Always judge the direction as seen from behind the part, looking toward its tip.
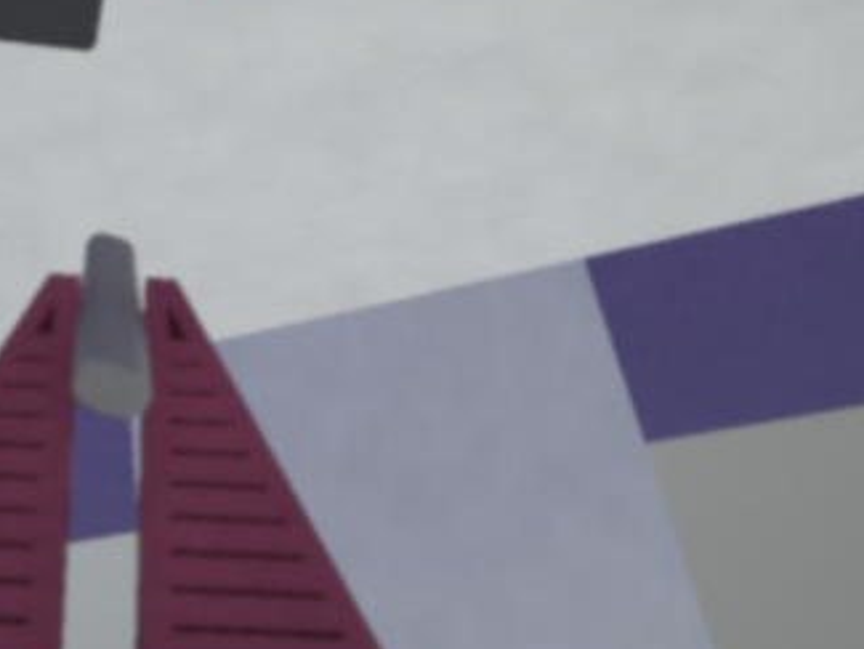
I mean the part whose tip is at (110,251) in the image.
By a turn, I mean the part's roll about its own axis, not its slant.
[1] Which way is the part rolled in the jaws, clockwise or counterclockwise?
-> Clockwise
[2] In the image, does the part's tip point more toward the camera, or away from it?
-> Away
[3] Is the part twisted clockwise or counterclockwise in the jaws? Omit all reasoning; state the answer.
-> Clockwise
